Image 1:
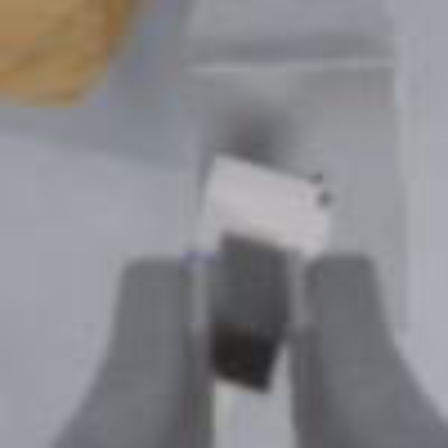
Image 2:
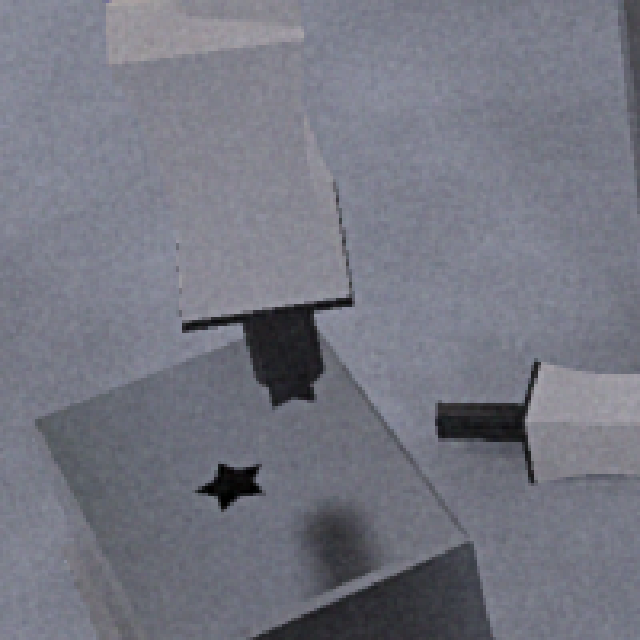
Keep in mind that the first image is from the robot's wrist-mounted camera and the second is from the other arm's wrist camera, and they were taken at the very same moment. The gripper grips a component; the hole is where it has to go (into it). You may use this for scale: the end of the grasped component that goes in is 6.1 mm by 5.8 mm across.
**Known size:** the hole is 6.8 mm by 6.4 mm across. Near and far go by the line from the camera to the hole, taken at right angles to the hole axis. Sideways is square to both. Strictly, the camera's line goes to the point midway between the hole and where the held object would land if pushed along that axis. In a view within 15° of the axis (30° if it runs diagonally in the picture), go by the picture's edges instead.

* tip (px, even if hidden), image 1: (252, 208)
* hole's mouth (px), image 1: (307, 193)
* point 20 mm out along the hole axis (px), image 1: (313, 233)
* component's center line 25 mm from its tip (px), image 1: (252, 239)
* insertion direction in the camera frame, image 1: [0.04, -0.10, 0.99]
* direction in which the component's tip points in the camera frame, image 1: [0.05, 0.01, 1.00]
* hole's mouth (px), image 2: (232, 484)
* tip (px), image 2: (292, 385)
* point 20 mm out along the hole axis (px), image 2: (178, 311)
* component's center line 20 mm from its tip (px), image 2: (252, 215)
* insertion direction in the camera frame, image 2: [0.06, 0.73, 0.68]
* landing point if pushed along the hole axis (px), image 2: (311, 454)
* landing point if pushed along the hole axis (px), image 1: (252, 192)
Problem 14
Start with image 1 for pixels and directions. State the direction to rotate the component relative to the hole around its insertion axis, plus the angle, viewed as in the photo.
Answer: counterclockwise, 18°
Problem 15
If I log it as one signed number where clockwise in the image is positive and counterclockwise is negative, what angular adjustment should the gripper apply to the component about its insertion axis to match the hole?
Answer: -18°
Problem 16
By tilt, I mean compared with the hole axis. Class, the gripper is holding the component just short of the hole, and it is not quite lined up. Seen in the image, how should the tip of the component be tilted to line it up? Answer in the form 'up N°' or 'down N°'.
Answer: up 7°
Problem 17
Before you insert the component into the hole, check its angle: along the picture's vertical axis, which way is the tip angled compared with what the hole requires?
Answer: Down
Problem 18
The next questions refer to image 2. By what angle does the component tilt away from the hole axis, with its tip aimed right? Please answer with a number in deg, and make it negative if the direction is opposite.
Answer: -1
